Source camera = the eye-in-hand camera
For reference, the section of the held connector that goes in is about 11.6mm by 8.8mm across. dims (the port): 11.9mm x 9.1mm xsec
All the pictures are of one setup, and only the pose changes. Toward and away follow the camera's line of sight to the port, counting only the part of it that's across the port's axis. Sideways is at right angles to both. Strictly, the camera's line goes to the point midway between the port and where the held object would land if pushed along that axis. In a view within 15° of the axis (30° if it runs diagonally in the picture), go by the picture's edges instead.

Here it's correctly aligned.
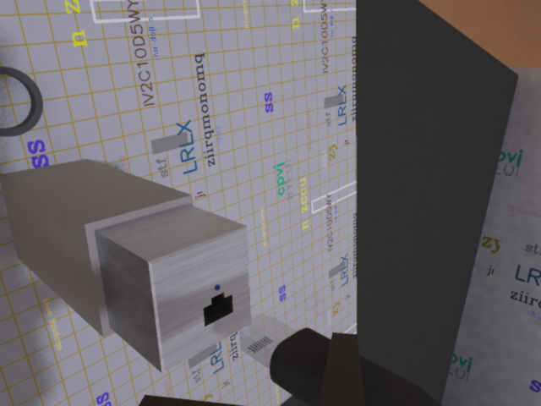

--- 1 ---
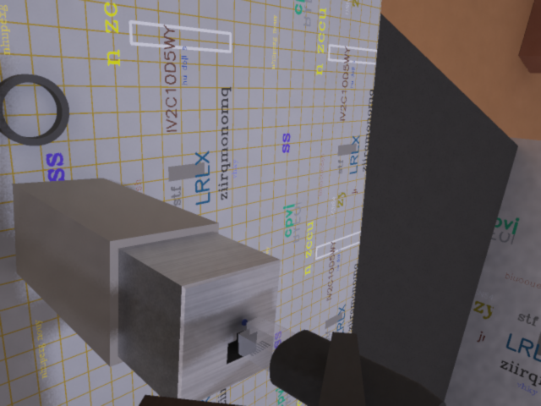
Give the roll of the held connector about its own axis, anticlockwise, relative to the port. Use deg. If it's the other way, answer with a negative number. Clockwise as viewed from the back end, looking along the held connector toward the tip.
6

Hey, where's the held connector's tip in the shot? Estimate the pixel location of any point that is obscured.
(252,335)

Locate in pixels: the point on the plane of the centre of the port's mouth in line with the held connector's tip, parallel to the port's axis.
(246,331)

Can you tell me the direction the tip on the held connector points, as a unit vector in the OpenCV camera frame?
[-0.72, -0.18, 0.66]

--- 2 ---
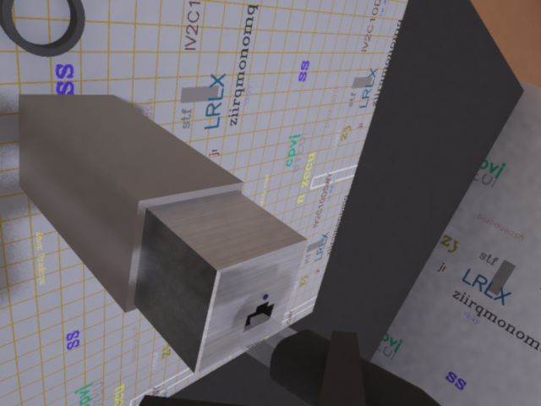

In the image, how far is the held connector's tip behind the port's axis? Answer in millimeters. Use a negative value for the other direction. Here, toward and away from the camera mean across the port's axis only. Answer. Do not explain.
-4.1

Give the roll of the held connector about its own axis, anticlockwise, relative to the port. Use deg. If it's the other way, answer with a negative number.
-3

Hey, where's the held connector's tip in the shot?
(254,332)

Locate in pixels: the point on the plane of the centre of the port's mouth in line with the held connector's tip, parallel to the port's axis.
(245,323)

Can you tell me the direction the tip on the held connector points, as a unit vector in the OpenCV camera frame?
[-0.70, -0.21, 0.68]

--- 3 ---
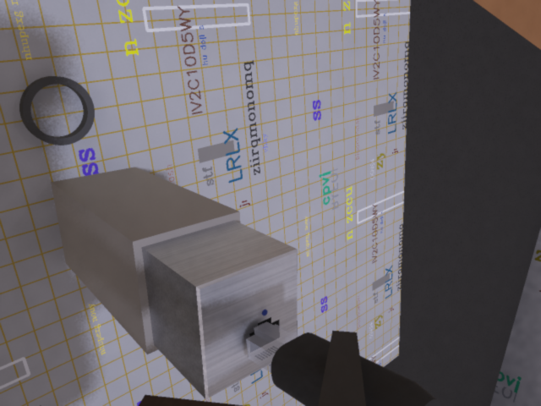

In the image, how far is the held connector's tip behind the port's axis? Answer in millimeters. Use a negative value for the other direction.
-2.1

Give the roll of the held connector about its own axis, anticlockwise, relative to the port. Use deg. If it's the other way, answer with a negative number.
0

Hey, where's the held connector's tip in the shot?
(262,340)

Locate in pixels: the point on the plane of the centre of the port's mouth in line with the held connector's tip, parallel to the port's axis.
(258,338)

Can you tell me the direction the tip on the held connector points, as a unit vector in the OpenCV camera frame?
[-0.62, -0.11, 0.77]

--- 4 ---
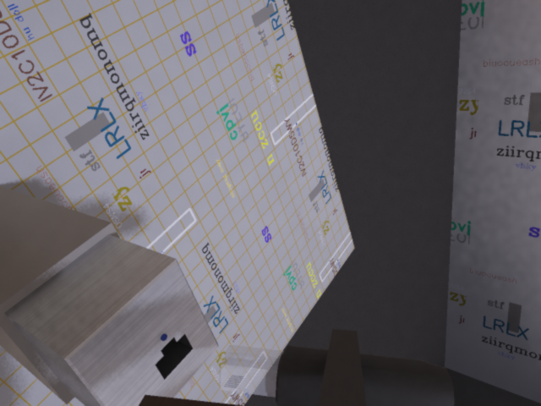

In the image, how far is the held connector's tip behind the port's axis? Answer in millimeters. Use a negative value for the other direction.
0.2

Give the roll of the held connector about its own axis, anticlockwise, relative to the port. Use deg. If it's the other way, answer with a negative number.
-36

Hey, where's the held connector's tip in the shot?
(226,368)

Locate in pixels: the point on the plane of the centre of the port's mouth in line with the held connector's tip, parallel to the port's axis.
(182,344)

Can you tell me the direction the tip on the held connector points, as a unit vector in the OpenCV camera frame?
[-0.98, -0.05, 0.20]

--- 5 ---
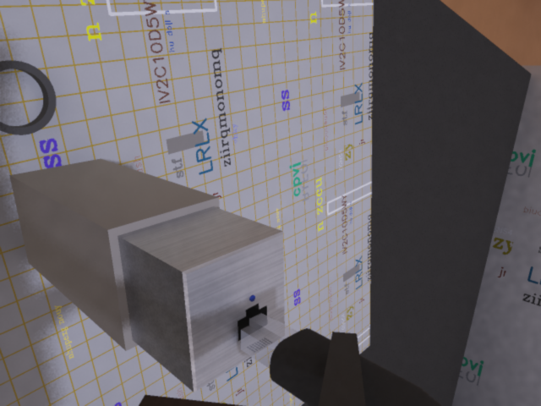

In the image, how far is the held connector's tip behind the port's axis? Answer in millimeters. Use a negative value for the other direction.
1.4

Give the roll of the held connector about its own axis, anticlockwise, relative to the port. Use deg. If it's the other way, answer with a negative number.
-4

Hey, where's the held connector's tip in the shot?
(254,332)

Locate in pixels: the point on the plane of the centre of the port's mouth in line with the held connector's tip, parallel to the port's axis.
(252,330)

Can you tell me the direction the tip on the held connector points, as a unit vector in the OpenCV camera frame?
[-0.70, -0.21, 0.68]

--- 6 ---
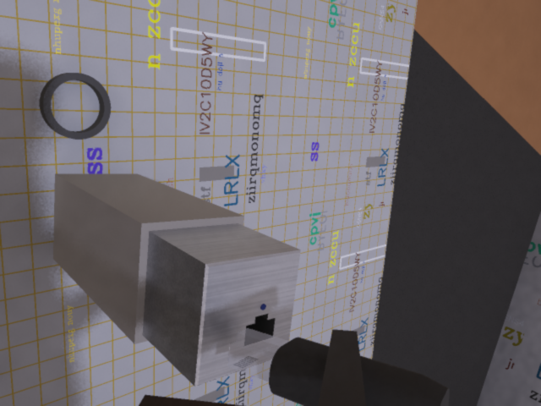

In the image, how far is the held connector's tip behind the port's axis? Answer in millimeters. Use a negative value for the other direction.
-9.8

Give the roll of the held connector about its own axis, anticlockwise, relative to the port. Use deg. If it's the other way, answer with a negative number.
-3

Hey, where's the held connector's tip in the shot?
(240,348)

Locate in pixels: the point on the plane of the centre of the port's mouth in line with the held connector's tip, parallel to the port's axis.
(228,339)

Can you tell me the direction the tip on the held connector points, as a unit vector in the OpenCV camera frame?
[-0.85, -0.11, 0.52]

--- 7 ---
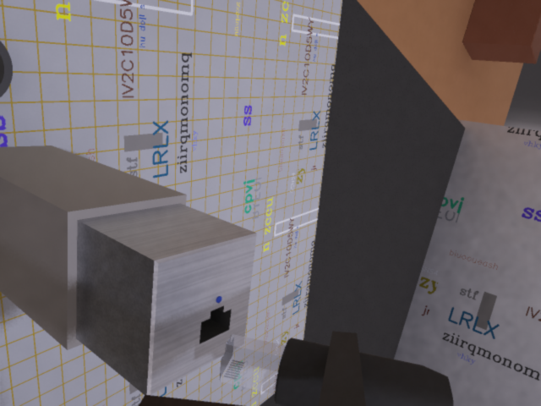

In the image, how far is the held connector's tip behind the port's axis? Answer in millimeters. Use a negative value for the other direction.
-1.6

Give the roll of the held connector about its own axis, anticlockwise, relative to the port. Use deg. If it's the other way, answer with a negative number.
2

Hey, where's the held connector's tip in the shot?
(227,357)

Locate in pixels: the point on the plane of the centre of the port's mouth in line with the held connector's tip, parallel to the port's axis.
(202,341)

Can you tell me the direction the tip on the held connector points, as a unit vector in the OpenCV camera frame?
[-0.97, -0.15, 0.20]
